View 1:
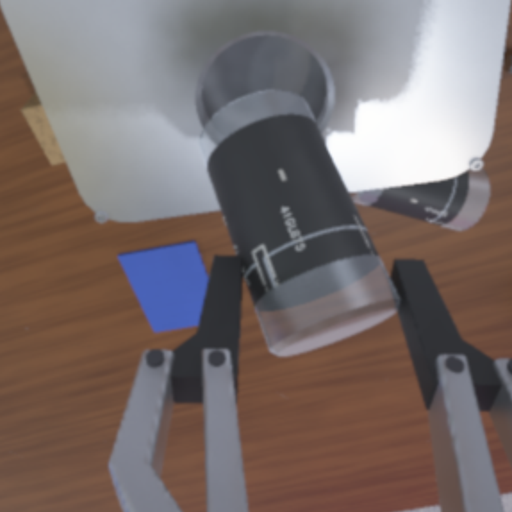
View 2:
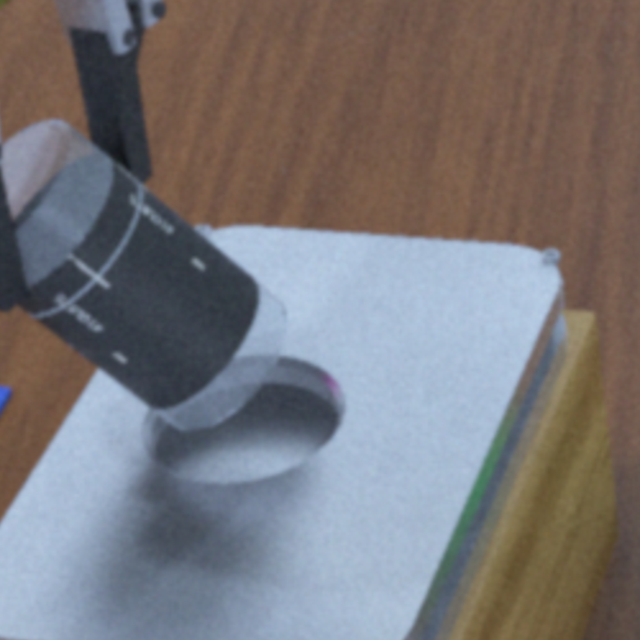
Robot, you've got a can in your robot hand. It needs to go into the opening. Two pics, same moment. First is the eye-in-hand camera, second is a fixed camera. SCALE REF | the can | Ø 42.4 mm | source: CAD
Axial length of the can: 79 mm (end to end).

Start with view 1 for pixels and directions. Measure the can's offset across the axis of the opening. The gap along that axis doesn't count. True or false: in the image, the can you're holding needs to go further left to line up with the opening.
False
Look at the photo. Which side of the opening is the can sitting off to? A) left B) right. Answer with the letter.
A
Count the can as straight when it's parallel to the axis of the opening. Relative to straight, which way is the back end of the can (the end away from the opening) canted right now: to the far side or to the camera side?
Far side
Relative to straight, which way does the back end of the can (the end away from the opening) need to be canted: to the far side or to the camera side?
Camera side
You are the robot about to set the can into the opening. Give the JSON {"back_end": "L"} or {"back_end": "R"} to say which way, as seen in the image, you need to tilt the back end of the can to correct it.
{"back_end": "L"}
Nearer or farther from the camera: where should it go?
nearer
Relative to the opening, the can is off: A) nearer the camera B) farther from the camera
B
